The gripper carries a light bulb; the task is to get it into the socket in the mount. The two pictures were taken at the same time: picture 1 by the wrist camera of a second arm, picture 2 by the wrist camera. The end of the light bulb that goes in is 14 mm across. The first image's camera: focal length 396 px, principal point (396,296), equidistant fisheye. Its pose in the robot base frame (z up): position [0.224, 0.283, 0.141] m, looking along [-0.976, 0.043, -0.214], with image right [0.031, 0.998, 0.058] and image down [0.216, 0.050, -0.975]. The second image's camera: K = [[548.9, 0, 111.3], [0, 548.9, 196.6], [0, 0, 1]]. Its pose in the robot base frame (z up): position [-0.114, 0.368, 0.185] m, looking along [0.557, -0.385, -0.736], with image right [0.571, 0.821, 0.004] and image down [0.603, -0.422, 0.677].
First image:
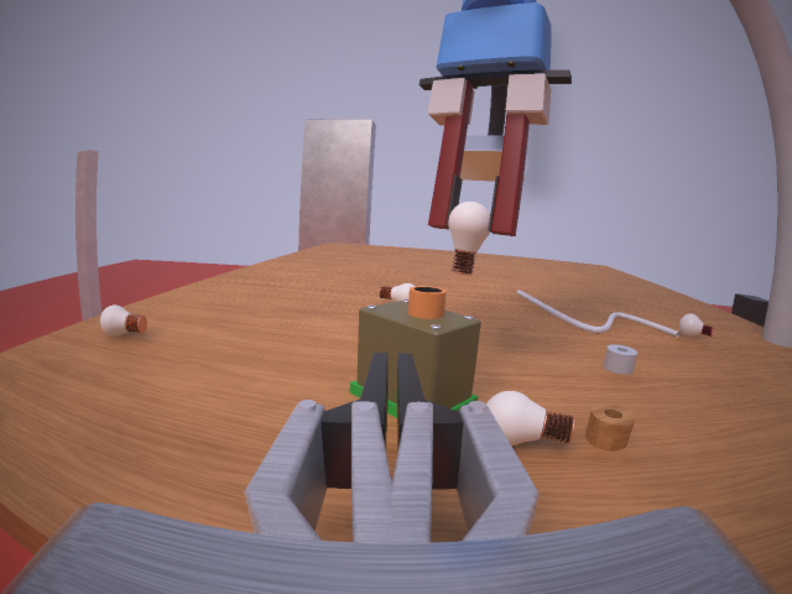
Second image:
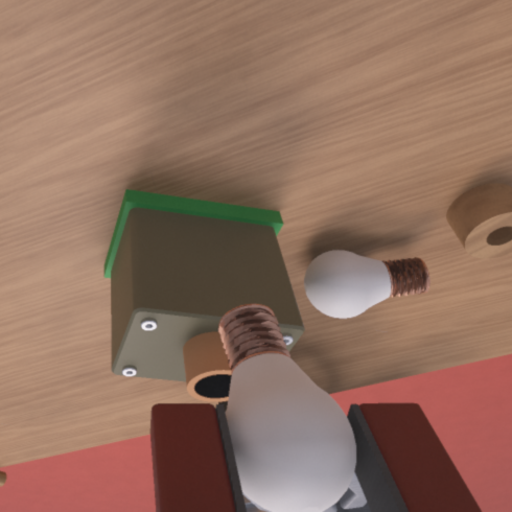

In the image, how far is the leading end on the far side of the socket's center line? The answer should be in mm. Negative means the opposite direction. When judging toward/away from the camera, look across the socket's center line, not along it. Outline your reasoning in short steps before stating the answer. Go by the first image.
The first image: leading end at (461,273), socket at (428,289)
The second image: leading end at (246,320), socket at (218,386)
Let g be the gap along the axis, d the offset away from the first image's camera, and s the offset to the right in the first image
s ≈ 17.7 mm
In the first image it looks 11.4 mm out along the axis: 0.98 g + 0.19 d - 0.01 s = 11.4
In the second image it looks -14.2 mm out along the axis: 0.88 g - 0.45 d - 0.11 s = -14.2
Solving: g = 4.7 mm, d = 36.5 mm
Answer: 36.5
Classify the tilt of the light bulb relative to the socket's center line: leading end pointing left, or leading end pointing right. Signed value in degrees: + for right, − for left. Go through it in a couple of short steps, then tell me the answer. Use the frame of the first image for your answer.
Leading end at (461,273)
30 mm back along its center line: (470,223)
If it were straight, that would be at (465,222)
The difference has a component of 4.5 px right
At about 1.7 px/mm, that's 4.5 / 1.7 = 2.6 mm
Its tail end leans asin(2.6 / 30) = 5° that way, so its leading end points left
Answer: -5
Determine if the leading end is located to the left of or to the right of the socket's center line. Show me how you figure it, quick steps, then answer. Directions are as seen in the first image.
Leading end at (461,273), socket at (428,289)
Gap along the axis ≈ 4.7 mm
Pushed straight in, it lands at (461,280)
Its miss has a component of 32.0 px right
Scale that way ≈ 1.81 px/mm
Offset = 32.0 / 1.81 = 17.7 mm
Answer: right
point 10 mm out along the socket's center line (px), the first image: (429,270)
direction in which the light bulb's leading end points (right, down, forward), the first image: [-0.15, 0.97, 0.21]
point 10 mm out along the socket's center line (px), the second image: (223,419)
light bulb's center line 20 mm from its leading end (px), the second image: (271,396)
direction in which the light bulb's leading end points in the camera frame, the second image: [-0.08, -0.64, 0.76]
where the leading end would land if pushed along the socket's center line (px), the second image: (242,304)
